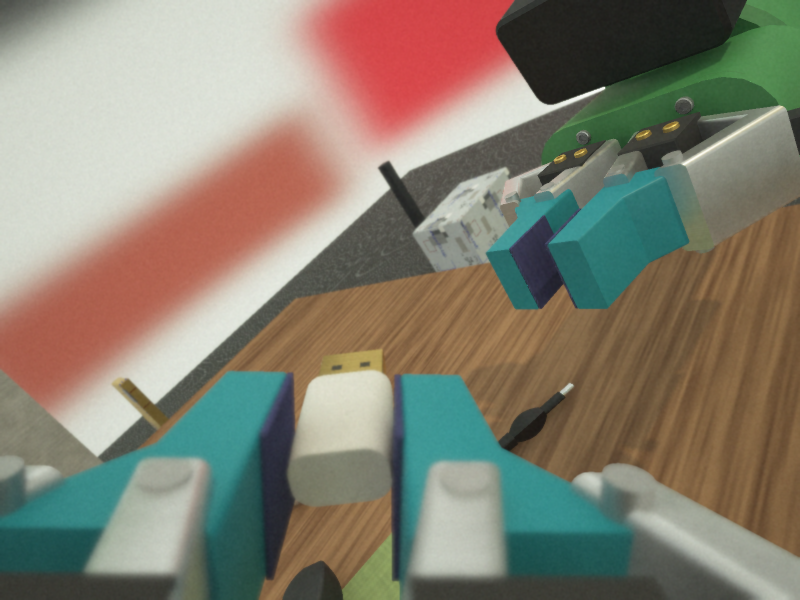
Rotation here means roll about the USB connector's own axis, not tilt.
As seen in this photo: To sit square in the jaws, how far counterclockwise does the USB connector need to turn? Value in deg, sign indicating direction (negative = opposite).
-9

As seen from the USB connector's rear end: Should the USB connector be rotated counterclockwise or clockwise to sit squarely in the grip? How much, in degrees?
Clockwise, 9 degrees

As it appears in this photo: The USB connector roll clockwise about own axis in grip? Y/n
No
